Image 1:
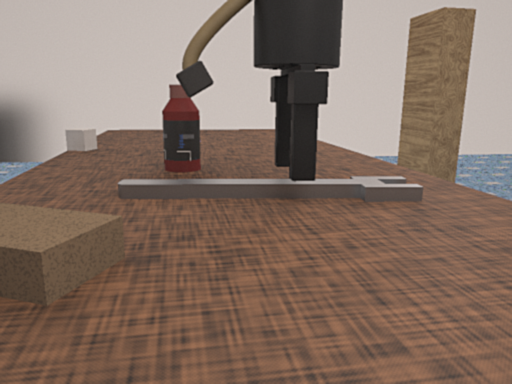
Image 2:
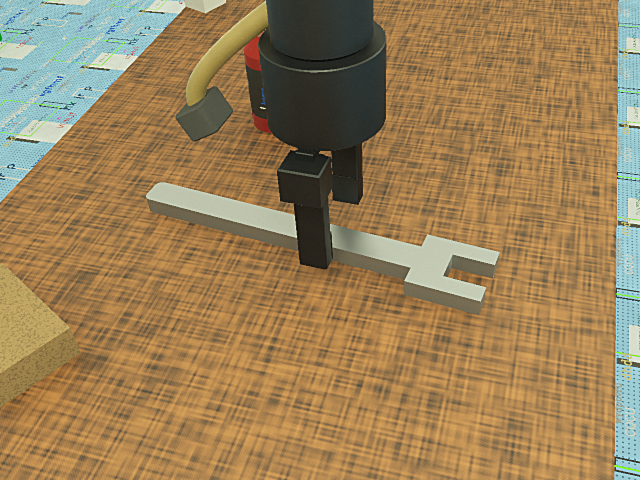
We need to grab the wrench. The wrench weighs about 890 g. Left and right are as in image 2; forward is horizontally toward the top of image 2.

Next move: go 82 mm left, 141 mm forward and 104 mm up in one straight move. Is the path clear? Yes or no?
Yes
